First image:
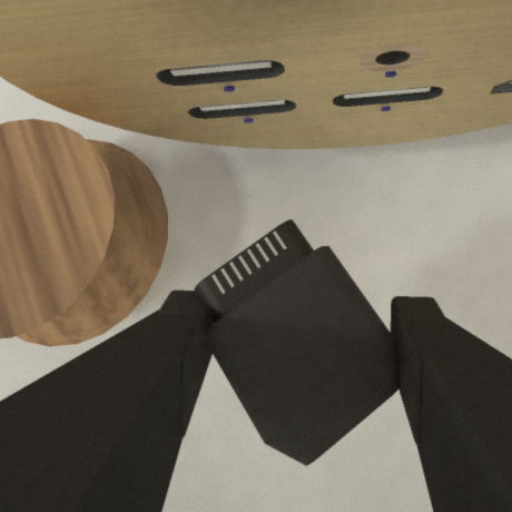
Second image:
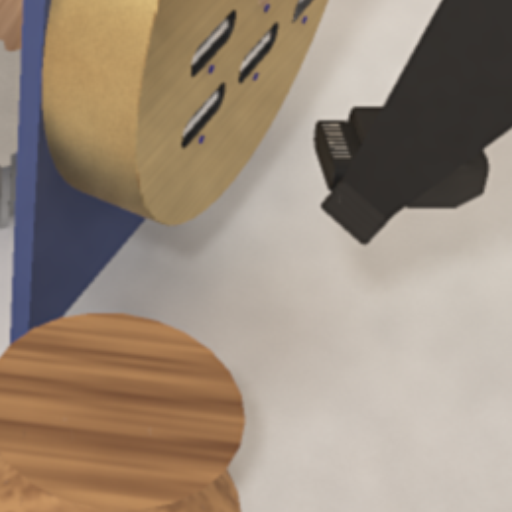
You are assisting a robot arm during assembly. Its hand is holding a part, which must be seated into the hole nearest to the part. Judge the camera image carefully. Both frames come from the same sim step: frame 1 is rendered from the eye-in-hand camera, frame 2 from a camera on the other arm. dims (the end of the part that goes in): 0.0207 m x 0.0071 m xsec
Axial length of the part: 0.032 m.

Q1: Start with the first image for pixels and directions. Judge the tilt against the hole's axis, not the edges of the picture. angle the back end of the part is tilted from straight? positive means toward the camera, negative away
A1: +6.4°

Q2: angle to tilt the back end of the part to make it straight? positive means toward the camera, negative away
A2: -6.4°

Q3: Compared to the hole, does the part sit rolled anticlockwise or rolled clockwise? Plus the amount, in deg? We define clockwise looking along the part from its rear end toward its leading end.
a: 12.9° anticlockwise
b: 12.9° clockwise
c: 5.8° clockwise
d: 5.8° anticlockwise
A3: c

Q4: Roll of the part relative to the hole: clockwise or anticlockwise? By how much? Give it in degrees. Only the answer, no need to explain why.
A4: Clockwise, 5.8°

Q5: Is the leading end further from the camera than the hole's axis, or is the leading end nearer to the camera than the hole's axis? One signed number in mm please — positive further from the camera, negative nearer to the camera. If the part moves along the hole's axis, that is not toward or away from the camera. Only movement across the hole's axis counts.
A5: -1

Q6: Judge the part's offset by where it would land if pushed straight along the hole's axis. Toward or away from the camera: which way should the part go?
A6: Away from the camera

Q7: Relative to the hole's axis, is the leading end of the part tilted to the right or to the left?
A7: Left

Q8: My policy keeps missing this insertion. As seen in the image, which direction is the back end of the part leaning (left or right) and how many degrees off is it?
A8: Right, 31.4 degrees

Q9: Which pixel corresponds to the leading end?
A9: (244, 253)

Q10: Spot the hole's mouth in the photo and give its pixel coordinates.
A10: (242, 109)

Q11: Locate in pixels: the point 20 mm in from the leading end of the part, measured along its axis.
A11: (310, 355)

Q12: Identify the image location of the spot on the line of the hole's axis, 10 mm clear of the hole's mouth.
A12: (243, 159)

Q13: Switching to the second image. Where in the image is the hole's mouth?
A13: (204, 115)

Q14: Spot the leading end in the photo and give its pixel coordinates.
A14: (323, 155)

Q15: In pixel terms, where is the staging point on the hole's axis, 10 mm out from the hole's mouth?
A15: (246, 130)

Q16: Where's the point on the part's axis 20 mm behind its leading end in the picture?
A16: (418, 156)

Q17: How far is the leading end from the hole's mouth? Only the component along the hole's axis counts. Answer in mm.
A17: 27 mm

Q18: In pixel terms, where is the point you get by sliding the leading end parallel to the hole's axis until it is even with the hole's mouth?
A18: (204, 111)

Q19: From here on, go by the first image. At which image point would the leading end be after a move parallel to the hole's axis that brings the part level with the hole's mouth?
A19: (241, 107)
